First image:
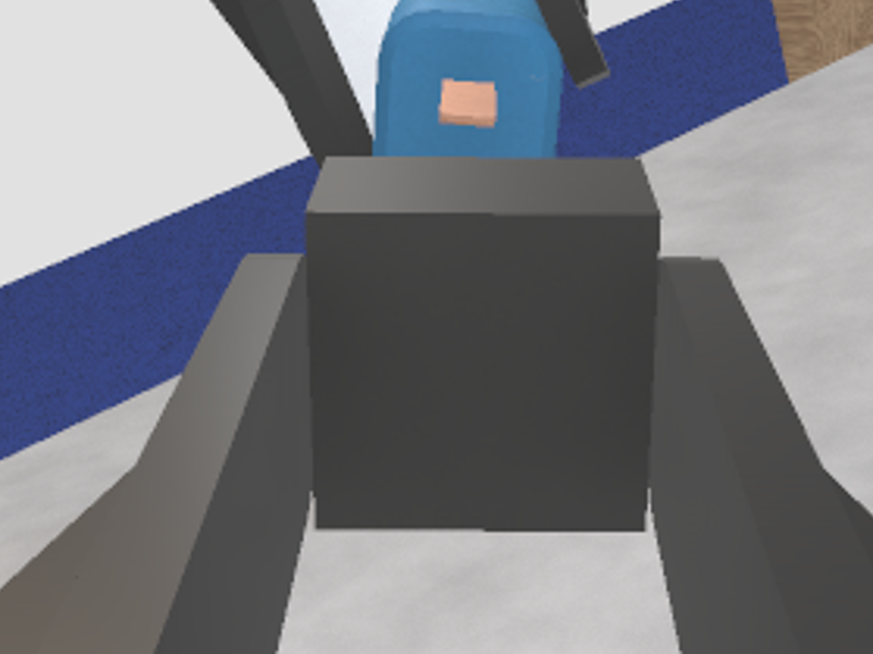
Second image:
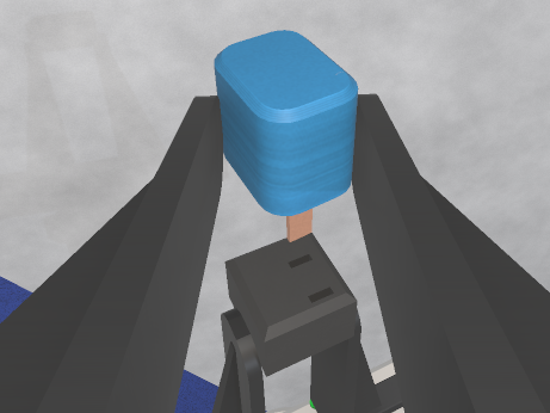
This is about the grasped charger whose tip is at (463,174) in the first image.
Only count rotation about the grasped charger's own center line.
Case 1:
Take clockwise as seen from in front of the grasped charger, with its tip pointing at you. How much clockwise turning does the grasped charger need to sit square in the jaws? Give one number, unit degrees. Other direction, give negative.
-29.5
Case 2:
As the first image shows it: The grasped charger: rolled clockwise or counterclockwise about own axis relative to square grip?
clockwise
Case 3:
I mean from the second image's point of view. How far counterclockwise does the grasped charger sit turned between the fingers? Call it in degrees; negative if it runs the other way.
29.5
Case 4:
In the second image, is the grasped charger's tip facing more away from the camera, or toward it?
away
